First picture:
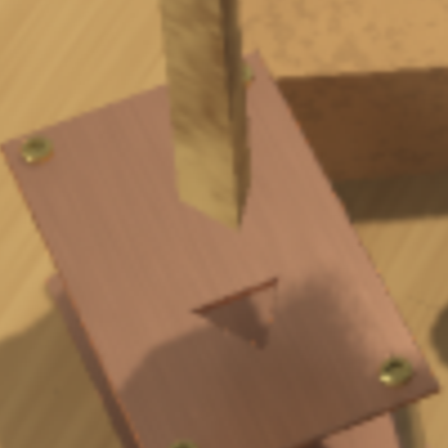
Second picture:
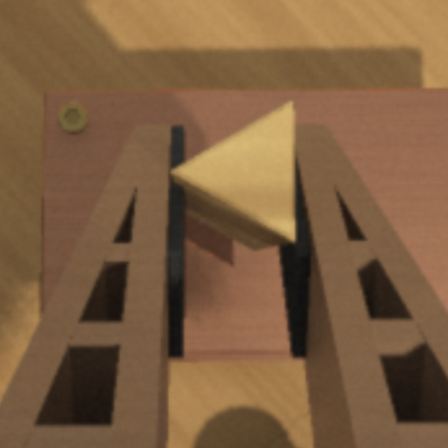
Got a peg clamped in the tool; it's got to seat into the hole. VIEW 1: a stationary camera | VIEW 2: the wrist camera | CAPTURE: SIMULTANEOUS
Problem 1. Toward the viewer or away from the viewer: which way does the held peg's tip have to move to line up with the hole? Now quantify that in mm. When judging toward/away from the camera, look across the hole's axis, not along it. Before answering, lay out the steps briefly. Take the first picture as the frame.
Tip at (223, 204), hole at (244, 311)
Gap along the axis ≈ 22.9 mm
Pushed straight in, it lands at (247, 293)
Its miss has a component of 17.3 px away from the viewer
Scale that way ≈ 4.59 px/mm
Offset = 17.3 / 4.59 = 3.8 mm
=> toward, 3.8 mm

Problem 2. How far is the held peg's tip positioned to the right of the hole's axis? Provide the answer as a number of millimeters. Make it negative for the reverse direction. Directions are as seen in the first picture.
1.3

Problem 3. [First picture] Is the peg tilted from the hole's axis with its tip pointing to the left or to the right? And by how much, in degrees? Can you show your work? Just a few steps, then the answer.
Tip at (223, 204)
30 mm back along its center line: (212, 72)
If it were straight, that would be at (189, 78)
The difference has a component of 23.5 px to the right
At about 6.6 px/mm, that's 23.5 / 6.6 = 3.6 mm
Its back end leans asin(3.6 / 30) = 7° that way, so its tip points to the left
=> left, 7 deg

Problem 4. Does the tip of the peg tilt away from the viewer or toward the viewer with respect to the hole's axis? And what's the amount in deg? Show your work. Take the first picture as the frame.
Tip at (223, 204)
30 mm back along its center line: (212, 72)
If it were straight, that would be at (189, 78)
The difference has a component of 1.8 px away from the viewer
At about 4.69 px/mm, that's 1.8 / 4.69 = 0.4 mm
Its back end leans asin(0.4 / 30) = 1° that way, so its tip points toward the viewer
=> toward, 1 deg

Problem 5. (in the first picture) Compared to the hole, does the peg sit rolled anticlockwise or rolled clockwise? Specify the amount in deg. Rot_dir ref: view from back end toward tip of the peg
0 deg

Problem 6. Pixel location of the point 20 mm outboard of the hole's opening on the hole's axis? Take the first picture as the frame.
(223, 234)

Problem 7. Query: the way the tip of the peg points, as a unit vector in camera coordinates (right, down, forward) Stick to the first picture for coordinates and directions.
[-0.11, 0.65, 0.75]

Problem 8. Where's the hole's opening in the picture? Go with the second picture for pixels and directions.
(207, 223)

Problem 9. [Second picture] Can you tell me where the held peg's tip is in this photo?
(230, 212)

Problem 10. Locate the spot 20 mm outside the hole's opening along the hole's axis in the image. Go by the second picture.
(208, 204)

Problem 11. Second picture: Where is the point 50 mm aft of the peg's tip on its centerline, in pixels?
(239, 195)

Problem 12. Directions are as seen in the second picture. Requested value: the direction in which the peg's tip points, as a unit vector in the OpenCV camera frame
[0.00, 0.06, 1.00]

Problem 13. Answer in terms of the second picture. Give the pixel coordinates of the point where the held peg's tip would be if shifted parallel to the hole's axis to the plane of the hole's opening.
(227, 233)

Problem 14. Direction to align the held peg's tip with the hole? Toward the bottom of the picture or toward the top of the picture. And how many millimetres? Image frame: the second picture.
up, 1.8 mm

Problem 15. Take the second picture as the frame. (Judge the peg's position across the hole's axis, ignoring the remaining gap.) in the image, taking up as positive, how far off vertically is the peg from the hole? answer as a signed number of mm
-1.8 mm
